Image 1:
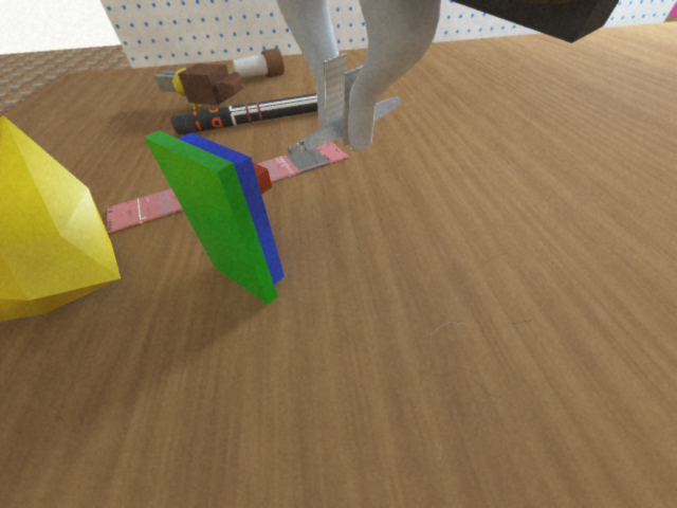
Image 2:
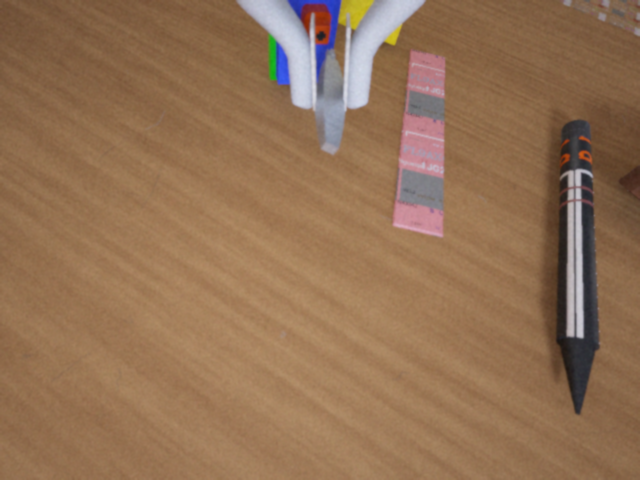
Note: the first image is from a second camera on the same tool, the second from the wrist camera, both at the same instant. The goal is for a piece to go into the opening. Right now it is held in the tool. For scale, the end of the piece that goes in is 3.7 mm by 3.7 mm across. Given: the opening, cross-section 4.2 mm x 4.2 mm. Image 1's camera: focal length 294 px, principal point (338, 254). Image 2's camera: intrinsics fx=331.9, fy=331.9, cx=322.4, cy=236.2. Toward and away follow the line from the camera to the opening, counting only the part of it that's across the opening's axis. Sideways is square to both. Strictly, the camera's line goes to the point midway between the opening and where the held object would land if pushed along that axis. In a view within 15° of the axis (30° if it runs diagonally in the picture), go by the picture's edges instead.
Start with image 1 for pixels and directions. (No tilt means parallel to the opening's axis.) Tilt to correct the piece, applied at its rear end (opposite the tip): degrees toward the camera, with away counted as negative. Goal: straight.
-16°
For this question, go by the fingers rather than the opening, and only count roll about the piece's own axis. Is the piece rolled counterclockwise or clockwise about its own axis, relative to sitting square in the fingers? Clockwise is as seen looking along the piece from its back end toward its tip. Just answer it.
Clockwise
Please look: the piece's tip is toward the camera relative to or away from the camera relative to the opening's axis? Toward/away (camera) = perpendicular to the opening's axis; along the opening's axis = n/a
Toward
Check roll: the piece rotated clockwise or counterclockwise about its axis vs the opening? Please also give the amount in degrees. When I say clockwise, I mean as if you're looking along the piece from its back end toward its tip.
Can't tell exactly from this view: probably between 31 degrees clockwise and 1 degree clockwise. I'd look again from closer, or from another side.
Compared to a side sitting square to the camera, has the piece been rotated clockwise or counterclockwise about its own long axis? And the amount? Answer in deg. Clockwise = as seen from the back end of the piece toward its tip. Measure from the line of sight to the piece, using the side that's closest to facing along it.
Unclear from this view: somewhere between 12 degrees clockwise and 35 degrees counterclockwise. A closer look or another angle would help.
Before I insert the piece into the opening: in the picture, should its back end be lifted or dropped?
Lifted
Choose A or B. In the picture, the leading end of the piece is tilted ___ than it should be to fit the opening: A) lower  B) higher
B
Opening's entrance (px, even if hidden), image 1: (262, 174)
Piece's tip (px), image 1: (289, 152)
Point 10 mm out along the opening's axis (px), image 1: (282, 162)
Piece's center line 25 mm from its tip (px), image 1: (341, 127)
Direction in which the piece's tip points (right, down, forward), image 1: [-0.78, 0.52, -0.33]
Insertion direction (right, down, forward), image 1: [-0.59, 0.61, -0.53]
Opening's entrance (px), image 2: (321, 36)
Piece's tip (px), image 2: (330, 53)
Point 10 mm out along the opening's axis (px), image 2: (326, 50)
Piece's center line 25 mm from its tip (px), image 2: (330, 89)
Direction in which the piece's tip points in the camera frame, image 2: [0.02, -0.84, 0.55]
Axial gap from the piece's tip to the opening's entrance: 14 mm
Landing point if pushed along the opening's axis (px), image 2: (321, 31)
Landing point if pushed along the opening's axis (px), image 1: (261, 169)
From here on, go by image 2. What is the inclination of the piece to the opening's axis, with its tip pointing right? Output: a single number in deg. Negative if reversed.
+12
